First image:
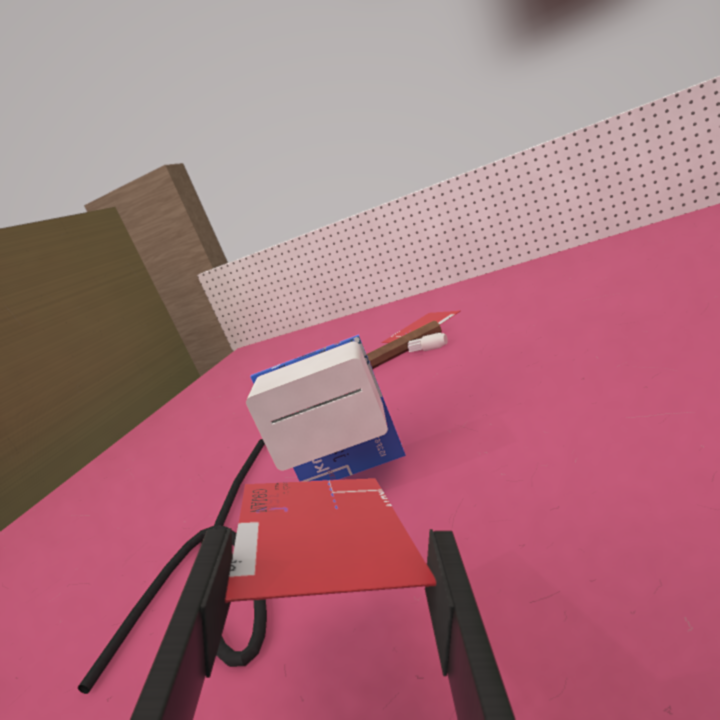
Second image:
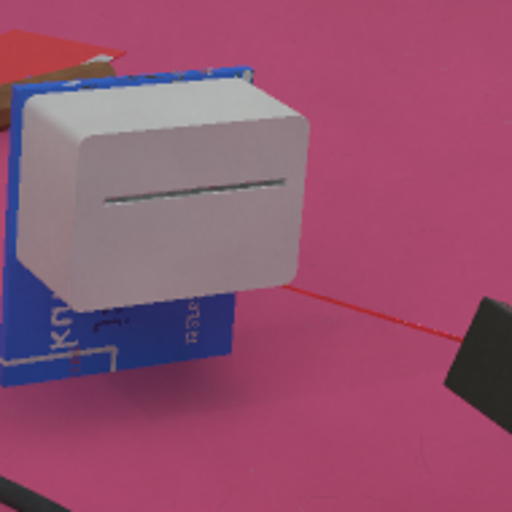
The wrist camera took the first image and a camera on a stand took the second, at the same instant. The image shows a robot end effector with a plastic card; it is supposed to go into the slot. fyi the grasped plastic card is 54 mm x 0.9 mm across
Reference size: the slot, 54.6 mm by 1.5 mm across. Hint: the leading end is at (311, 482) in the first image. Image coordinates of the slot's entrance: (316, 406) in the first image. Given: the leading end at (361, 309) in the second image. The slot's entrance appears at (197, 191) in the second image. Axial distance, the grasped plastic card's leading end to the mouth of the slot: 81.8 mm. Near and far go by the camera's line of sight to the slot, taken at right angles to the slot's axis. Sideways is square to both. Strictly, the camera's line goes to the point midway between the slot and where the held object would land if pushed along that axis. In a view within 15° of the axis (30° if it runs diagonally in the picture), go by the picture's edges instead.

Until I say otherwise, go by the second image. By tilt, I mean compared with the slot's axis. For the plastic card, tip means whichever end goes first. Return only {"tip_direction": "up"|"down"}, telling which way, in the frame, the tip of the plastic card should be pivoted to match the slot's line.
{"tip_direction": "up"}

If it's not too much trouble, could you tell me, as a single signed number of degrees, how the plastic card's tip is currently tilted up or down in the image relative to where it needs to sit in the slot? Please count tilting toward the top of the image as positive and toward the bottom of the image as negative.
-13°

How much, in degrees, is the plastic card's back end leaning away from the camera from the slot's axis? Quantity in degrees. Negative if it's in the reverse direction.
4

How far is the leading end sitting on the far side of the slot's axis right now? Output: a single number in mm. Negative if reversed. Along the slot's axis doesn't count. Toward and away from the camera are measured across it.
2

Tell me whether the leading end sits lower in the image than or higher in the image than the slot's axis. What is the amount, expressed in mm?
0 mm

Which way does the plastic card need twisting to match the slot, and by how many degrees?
Counterclockwise, 22°

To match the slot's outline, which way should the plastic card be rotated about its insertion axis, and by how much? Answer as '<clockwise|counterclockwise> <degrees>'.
counterclockwise 22
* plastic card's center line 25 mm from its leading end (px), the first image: (316, 504)
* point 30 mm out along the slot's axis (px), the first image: (313, 428)
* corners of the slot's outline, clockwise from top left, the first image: (272, 421), (359, 389), (360, 391), (273, 423)
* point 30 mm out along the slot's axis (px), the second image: (251, 230)
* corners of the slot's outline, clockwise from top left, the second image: (108, 198), (283, 179), (283, 184), (108, 204)
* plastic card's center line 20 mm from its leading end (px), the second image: (419, 327)
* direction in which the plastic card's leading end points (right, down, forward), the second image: [-0.62, -0.15, 0.77]
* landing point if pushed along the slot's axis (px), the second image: (202, 195)
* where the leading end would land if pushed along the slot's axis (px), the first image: (319, 407)

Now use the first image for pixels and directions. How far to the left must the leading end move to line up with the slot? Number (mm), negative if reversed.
2

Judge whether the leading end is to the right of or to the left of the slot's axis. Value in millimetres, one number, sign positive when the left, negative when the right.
-2
